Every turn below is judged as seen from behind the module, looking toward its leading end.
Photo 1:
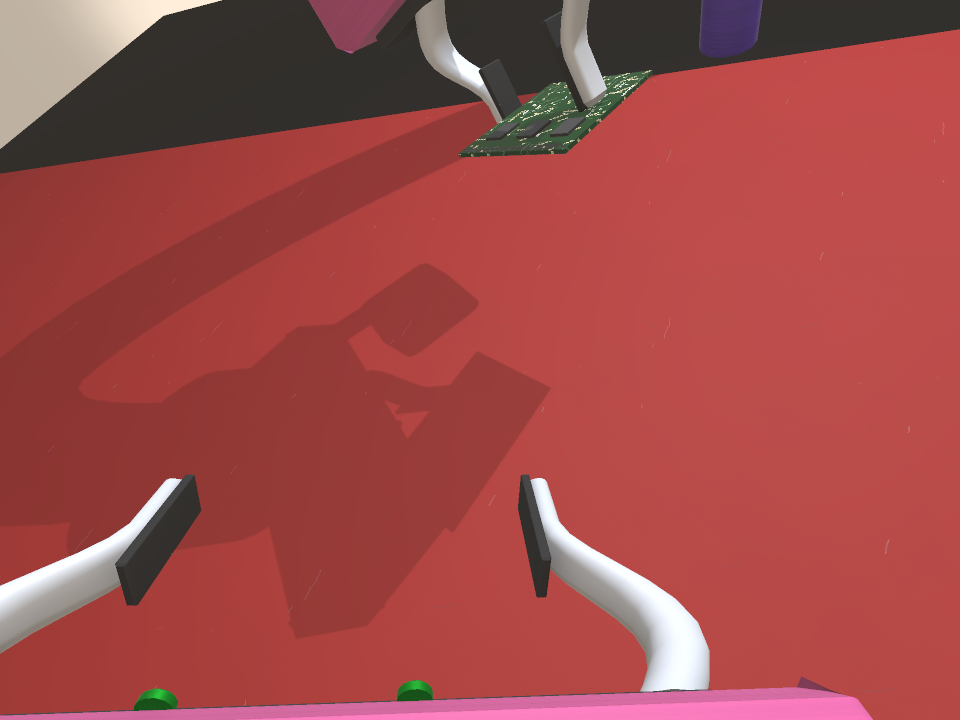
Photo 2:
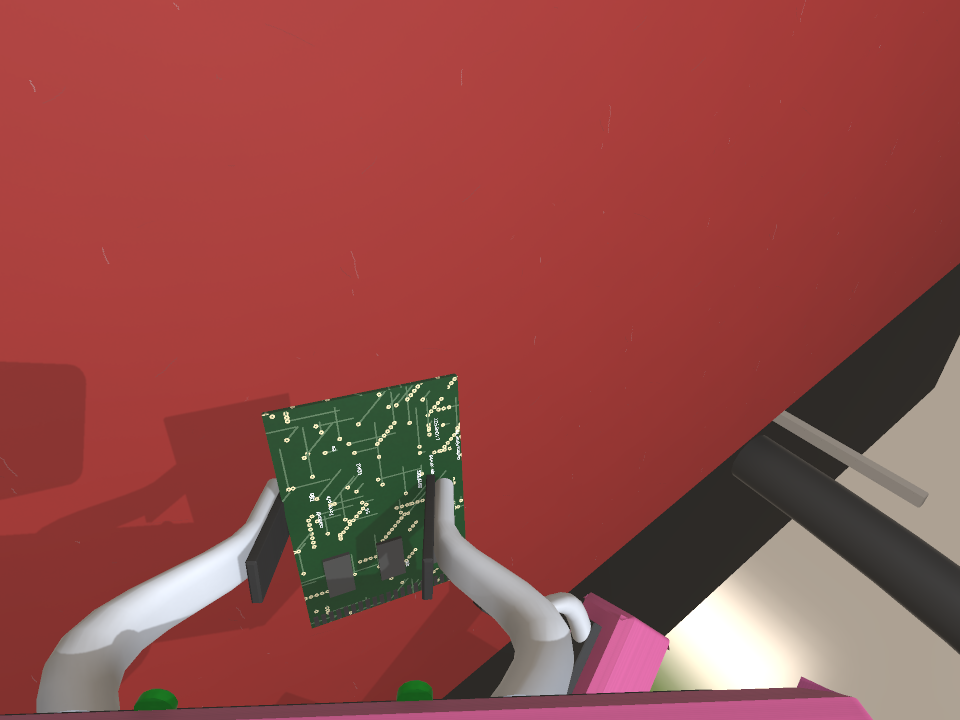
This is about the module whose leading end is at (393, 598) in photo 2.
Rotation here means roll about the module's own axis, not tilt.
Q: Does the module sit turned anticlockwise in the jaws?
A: Yes
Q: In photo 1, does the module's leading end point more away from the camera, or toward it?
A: Toward
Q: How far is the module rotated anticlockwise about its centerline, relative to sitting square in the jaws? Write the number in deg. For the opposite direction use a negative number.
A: 19
